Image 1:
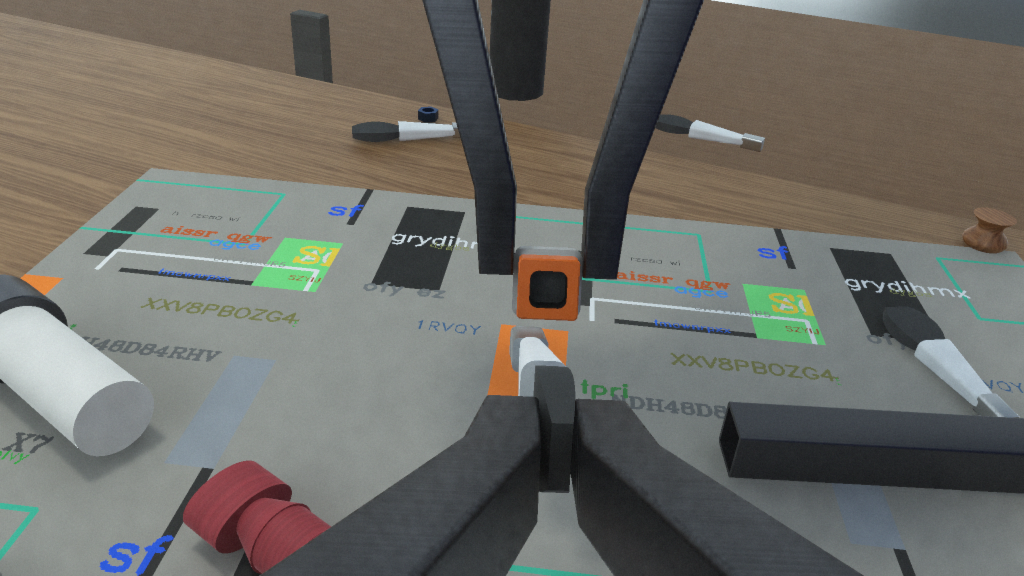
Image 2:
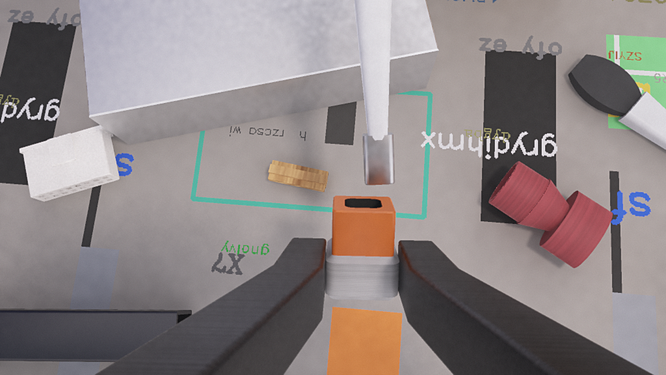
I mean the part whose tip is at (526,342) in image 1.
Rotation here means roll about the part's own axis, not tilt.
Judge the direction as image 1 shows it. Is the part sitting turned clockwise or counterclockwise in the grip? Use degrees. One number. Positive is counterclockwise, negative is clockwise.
-1
